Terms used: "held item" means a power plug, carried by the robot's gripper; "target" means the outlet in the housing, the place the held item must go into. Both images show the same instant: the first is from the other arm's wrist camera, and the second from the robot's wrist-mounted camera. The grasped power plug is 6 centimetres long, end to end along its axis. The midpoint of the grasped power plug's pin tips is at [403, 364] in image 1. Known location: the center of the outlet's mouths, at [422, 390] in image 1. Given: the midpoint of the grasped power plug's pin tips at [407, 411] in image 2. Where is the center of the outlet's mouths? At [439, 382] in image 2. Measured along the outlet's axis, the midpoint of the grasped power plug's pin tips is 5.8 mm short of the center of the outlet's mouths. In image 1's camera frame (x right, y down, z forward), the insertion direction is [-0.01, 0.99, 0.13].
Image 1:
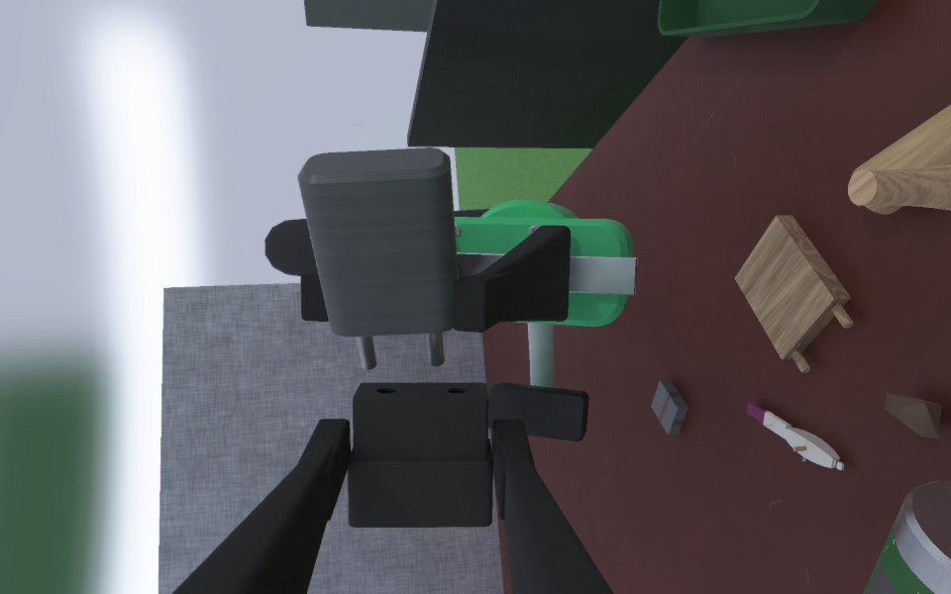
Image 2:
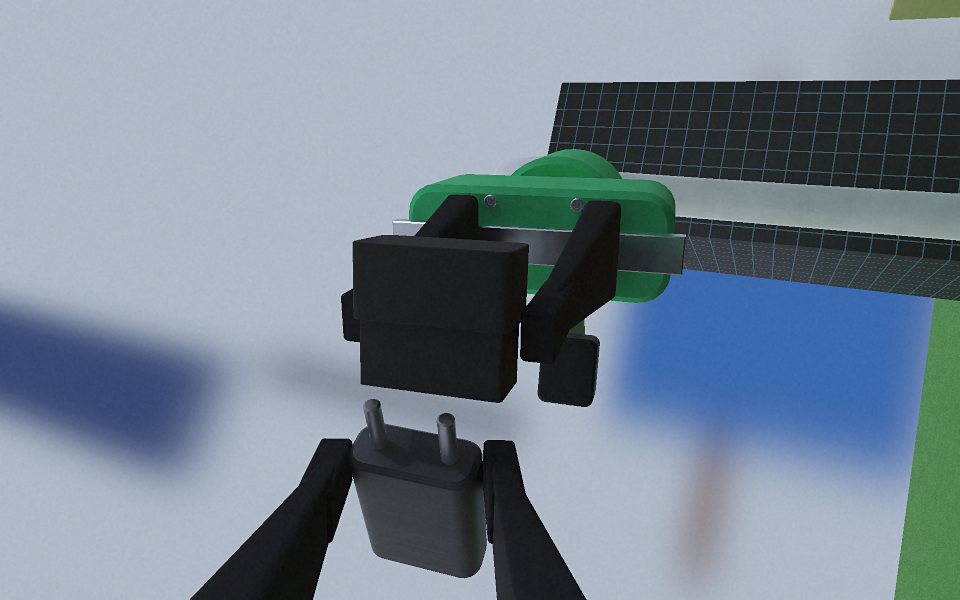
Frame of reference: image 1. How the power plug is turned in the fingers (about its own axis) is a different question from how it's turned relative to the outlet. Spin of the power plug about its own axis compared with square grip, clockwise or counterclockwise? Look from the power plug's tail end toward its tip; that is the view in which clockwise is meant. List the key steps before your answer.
Across its tip, its midline runs from [362, 366] to [444, 362]
Square in the fingers, that would run from [365, 358] to [442, 370]
So it's rolled about 17° counterclockwise
So: counterclockwise

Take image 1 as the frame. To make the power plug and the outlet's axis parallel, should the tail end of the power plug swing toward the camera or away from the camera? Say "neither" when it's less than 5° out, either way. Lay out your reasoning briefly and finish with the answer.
If it were straight, the power plug would be seen about 76° from end-on
It's seen about 50° from end-on
Its tail end leans 76 - 50 = 26° toward the camera, so its tip points away from the camera
So: away

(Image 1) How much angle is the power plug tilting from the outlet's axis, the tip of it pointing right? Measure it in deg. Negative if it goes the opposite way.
6

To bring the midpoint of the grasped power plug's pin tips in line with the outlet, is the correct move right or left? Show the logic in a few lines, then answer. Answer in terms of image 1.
Tip at [403, 364], outlet at [422, 390]
Gap along the axis ≈ 5.8 mm
Pushed straight in, it lands at [403, 384]
Its miss has a component of 18.9 px left
Scale that way ≈ 3.63 px/mm
Offset = 18.9 / 3.63 = 5.2 mm
So: right

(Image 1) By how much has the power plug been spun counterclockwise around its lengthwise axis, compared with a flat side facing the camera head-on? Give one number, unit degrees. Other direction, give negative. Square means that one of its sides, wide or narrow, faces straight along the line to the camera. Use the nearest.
-9

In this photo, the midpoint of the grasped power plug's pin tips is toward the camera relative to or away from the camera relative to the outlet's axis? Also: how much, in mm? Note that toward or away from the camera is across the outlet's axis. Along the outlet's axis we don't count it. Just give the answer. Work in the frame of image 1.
6.8 mm away

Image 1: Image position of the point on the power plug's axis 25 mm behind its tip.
[392, 290]

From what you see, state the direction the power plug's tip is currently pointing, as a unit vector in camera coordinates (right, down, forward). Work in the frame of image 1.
[0.04, 0.82, 0.56]

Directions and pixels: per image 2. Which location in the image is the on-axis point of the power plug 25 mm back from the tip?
[417, 474]

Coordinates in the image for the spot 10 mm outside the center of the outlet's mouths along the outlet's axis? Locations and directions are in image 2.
[438, 421]

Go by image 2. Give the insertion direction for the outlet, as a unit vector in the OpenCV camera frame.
[0.03, -0.98, -0.20]

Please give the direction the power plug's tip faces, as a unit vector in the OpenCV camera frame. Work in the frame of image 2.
[-0.03, -0.78, -0.62]

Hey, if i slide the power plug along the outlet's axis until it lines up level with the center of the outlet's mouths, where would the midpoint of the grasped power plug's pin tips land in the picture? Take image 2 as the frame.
[408, 388]
